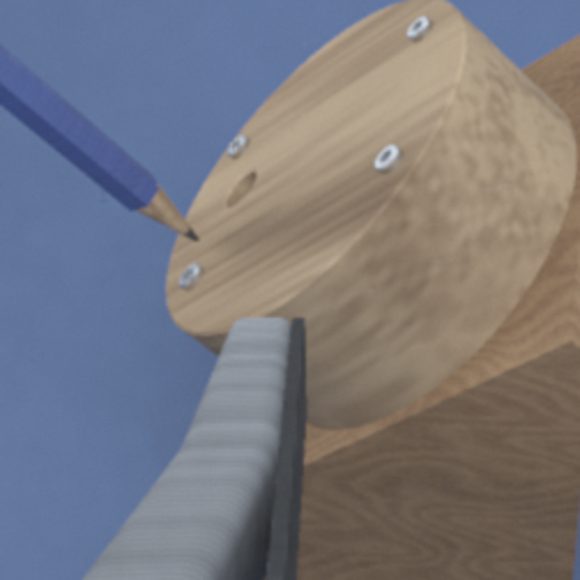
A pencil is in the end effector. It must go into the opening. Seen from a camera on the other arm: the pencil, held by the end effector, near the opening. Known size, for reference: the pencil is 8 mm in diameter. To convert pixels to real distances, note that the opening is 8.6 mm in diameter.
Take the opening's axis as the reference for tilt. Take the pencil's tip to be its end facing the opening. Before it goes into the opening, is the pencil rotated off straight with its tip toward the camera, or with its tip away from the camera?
It's rotated with its tip away from the camera.

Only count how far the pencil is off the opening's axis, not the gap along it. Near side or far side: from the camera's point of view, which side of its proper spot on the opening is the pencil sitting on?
Near side

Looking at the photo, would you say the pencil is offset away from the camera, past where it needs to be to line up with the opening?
No

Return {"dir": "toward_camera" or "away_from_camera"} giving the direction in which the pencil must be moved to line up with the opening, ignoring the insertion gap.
{"dir": "away_from_camera"}

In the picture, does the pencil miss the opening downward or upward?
It misses downward in the picture.

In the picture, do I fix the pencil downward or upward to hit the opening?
Fix it upward in the picture.
